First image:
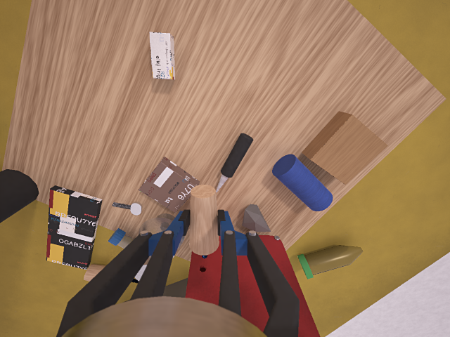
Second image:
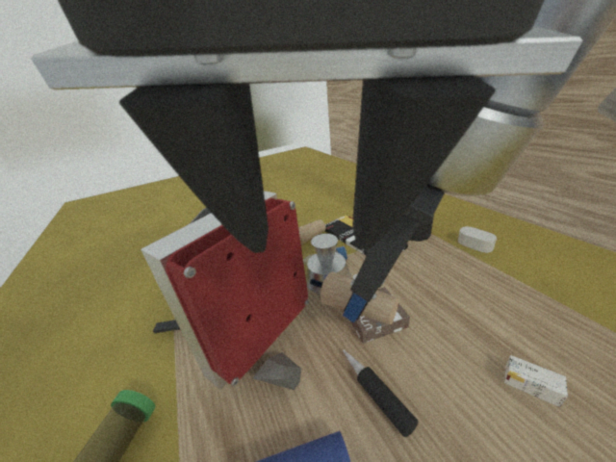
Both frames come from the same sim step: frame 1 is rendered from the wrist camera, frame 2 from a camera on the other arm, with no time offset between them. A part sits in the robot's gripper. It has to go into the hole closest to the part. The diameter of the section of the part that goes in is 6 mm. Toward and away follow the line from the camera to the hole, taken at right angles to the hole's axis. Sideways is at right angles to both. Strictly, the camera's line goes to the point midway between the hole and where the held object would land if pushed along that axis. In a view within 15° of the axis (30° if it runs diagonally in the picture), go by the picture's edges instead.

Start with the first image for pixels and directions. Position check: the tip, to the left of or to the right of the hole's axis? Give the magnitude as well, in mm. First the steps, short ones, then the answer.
Tip at (204, 256), hole at (202, 268)
Gap along the axis ≈ 19.7 mm
Pushed straight in, it lands at (204, 269)
Its miss has a component of 1.4 px to the right
Scale that way ≈ 0.94 px/mm
Offset = 1.4 / 0.94 = 1.5 mm
Answer: right, 1.5 mm
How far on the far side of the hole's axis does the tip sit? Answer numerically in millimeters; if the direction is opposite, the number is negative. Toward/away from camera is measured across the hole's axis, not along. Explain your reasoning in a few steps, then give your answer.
The first image: tip at (204, 256), hole at (202, 268)
The second image: tip at (311, 281), hole at (295, 274)
Let g be the gap along the axis, d the offset away from the first image's camera, and s the offset to the right in the first image
s ≈ 1.5 mm
In the first image it looks 11.0 mm out along the axis: 0.59 g + 0.81 d = 11.0
In the second image it looks 15.8 mm out along the axis: 0.84 g + 0.41 d - 0.34 s = 15.8
Solving: g = 19.8 mm, d = -0.9 mm
Answer: -0.9
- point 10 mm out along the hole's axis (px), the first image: (203, 262)
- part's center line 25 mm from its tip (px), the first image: (204, 238)
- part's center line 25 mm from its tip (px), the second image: (334, 289)
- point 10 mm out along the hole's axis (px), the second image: (304, 277)
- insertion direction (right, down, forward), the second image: [-0.81, -0.21, 0.55]
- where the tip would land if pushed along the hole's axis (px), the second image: (294, 274)
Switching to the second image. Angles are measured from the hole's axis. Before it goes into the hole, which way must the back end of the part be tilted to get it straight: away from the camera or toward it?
The back end must be tilted 2° toward the camera.
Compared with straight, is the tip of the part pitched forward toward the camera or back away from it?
The tip is pitched forward toward the camera.
